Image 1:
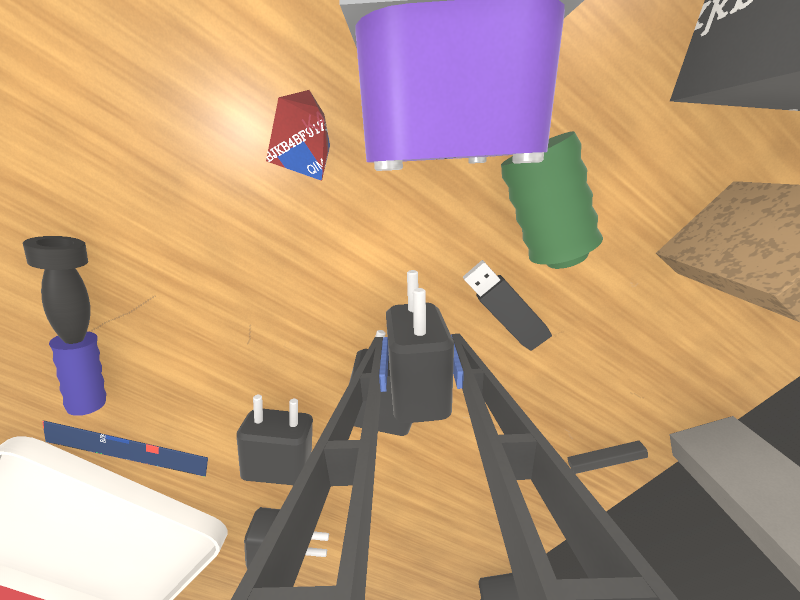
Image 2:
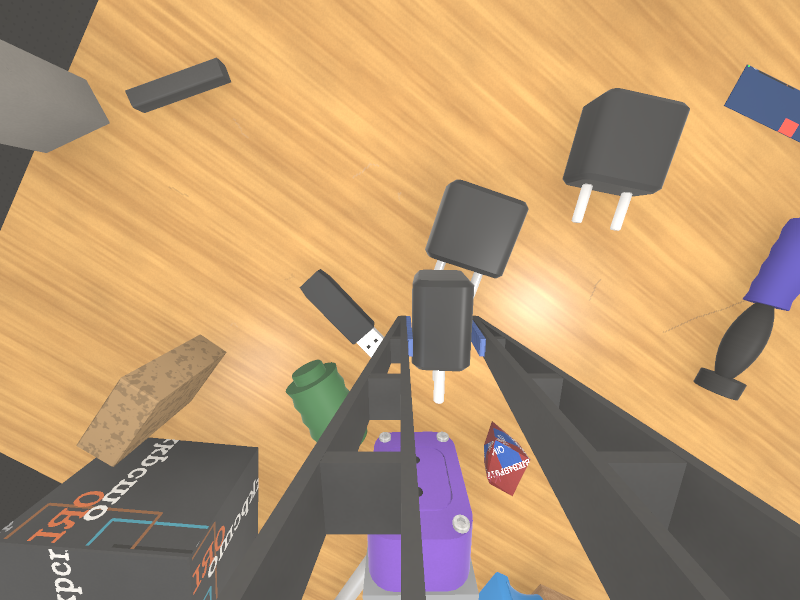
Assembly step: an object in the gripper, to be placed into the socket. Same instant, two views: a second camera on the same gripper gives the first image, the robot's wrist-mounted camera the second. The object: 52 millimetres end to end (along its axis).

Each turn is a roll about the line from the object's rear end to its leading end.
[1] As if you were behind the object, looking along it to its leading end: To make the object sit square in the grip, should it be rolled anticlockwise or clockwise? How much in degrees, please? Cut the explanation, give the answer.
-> 5° anticlockwise
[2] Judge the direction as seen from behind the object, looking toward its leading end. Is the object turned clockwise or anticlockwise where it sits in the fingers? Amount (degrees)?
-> 5° clockwise
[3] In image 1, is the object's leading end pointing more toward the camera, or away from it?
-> Toward
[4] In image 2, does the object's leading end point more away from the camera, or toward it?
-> Away
